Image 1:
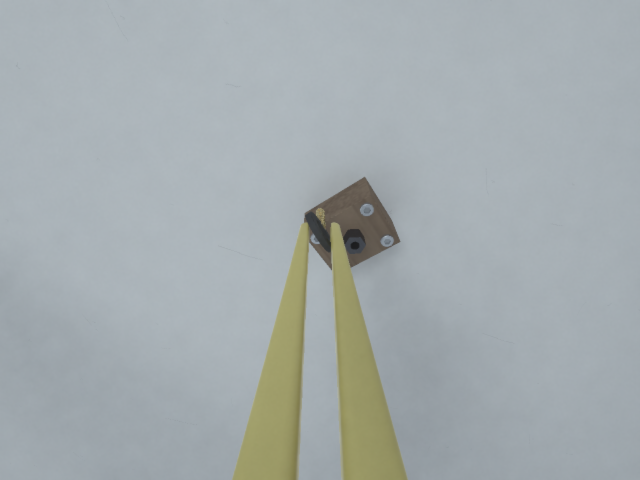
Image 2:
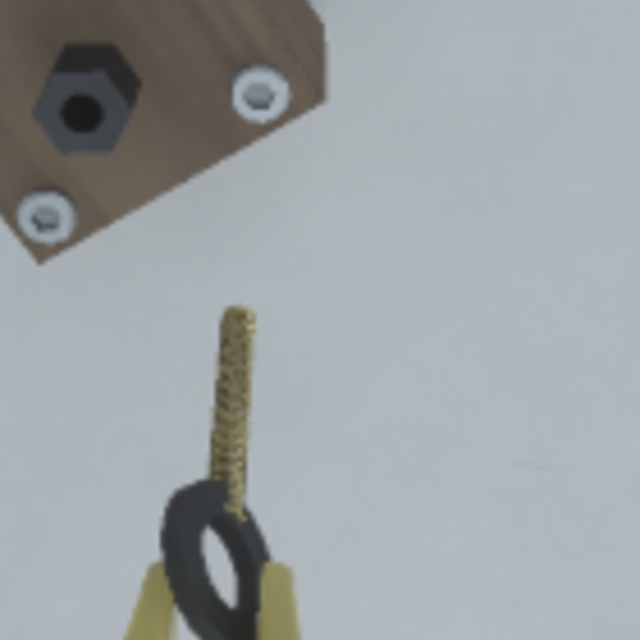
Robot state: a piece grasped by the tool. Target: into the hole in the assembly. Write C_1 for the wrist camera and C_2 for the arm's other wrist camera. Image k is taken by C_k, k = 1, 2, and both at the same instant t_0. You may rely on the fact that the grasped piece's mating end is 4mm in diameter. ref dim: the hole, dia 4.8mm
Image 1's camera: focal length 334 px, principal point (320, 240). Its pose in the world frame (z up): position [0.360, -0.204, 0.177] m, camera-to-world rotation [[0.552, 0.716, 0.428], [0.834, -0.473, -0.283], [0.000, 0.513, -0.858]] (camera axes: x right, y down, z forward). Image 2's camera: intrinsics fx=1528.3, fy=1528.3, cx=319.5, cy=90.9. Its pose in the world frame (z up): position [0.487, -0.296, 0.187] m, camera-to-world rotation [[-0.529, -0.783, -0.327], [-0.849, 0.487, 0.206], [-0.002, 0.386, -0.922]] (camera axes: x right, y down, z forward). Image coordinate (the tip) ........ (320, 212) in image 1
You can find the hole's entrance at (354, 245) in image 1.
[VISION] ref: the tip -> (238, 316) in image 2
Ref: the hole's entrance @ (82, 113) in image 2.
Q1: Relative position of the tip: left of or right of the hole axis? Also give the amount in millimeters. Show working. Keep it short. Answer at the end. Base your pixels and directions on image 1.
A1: Tip at (320, 212), hole at (354, 245)
Gap along the axis ≈ 5.8 mm
Pushed straight in, it lands at (320, 206)
Its miss has a component of 30.8 px left
Scale that way ≈ 2.05 px/mm
Offset = 30.8 / 2.05 = 15.0 mm
Answer: left, 15.0 mm
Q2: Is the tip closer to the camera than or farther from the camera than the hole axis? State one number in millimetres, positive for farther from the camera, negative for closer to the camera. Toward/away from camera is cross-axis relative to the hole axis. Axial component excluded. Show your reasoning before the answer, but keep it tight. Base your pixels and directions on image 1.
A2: Image 1: tip at (320, 212), hole at (354, 245)
Image 2: tip at (238, 316), hole at (82, 113)
Let g be the gap along the axis, d the offset away from image 1's camera, and s the offset to the right in image 1
s ≈ -15.0 mm
In image 1 it looks -17.7 mm out along the axis: 0.54 g + 0.84 d + 0.07 s = -17.7
In image 2 it looks 15.4 mm out along the axis: 0.42 g - 0.81 d + 0.4 s = 15.4
Solving: g = 5.7 mm, d = -23.5 mm
Answer: -23.5
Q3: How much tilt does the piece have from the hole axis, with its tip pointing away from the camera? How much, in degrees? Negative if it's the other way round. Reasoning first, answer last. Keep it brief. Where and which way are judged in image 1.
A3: If it were straight, the piece would be seen about 26° from end-on
It's seen about 12° from end-on
Its back end leans 26 - 12 = 14° closer to the camera, so its tip points farther from the camera
Answer: 14
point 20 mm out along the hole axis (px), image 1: (358, 268)
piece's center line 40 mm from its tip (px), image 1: (320, 237)
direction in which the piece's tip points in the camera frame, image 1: [0.00, -0.29, 0.96]
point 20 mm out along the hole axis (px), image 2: (52, 195)
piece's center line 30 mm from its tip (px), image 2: (222, 540)
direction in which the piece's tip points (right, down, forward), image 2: [0.01, -0.60, 0.80]
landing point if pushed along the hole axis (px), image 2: (241, 290)
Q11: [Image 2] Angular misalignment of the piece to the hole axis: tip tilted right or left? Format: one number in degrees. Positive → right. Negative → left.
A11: -3
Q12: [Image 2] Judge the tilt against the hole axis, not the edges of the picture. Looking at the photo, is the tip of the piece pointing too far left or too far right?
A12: It's pointing too far left.
